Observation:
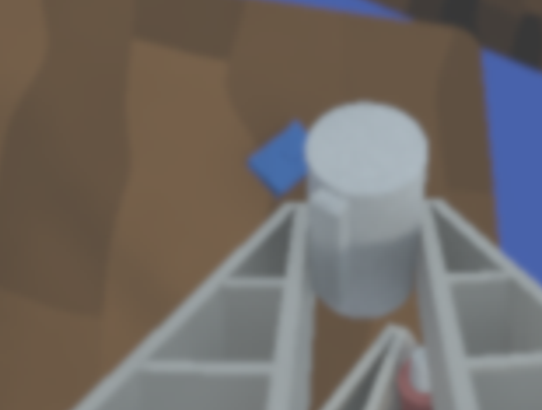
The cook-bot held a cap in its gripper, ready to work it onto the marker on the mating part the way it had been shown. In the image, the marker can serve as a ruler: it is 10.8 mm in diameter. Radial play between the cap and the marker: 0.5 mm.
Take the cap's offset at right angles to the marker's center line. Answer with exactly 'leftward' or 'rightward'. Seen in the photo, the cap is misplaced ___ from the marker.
leftward
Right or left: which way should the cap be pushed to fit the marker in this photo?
It should be pushed to the right.
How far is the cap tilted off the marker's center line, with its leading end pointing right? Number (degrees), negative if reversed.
-8.8
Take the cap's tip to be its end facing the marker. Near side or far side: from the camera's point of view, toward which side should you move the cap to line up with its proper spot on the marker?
Near side
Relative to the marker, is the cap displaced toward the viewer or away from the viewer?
Away from the viewer
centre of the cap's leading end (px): [363, 275]
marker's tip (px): [422, 355]
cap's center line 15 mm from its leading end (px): [364, 213]
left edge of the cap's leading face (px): [313, 282]
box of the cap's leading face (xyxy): [312, 234, 414, 319]
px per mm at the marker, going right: 6.4
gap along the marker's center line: 22.3 mm
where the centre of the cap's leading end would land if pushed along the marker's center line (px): [383, 349]
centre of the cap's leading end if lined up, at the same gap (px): [406, 282]
